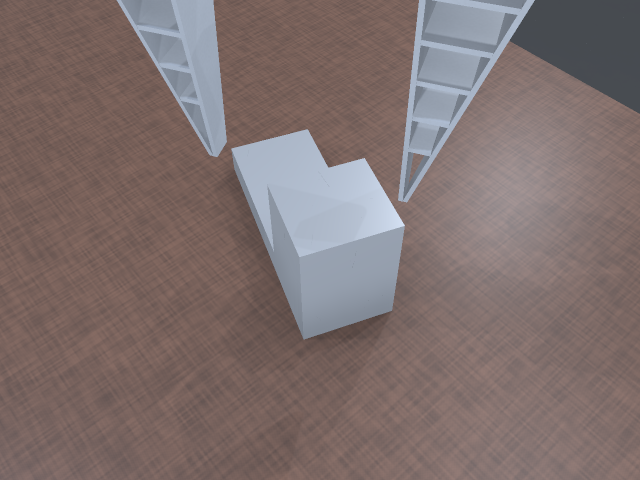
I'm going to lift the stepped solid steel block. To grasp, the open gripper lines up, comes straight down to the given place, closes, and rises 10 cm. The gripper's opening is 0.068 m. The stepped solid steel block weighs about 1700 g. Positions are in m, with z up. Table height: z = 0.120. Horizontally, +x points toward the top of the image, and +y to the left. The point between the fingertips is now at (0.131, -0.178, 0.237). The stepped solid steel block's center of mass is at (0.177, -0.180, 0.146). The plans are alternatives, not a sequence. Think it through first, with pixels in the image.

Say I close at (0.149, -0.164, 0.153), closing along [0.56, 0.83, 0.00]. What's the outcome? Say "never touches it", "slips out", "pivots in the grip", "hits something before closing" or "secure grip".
Open fingertips: (228, 237) and (344, 301)
Their height above the table: 0.033 m
Way in: clear.
The fingers overlap it by 0.036 m from their tips.
They meet a corner or a slope.
That's too steep for friction to hold.
Answer: slips out

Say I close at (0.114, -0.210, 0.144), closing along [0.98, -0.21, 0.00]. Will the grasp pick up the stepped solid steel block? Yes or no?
Open fingertips: (370, 409) and (392, 280)
Their height above the table: 0.024 m
Way in: a finger hits the stepped solid steel block at (398, 216).
Answer: No
